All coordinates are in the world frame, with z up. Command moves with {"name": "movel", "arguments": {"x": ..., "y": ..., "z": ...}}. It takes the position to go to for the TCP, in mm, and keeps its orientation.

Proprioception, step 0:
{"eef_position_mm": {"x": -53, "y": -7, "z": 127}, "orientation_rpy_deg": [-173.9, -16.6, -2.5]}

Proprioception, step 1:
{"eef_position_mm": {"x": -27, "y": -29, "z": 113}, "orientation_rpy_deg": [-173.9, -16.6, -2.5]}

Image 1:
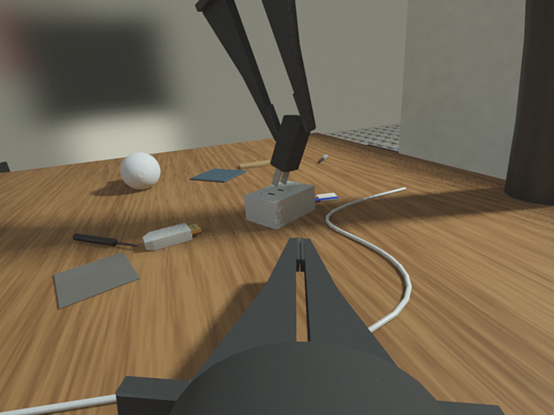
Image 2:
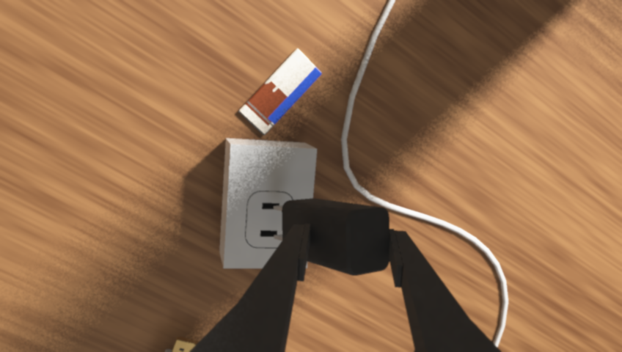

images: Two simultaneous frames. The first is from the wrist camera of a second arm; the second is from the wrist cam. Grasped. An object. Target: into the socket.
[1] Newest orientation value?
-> [-173.9, -16.6, -2.5]

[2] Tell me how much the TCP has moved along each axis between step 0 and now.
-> {"x": 26, "y": -22, "z": -14}
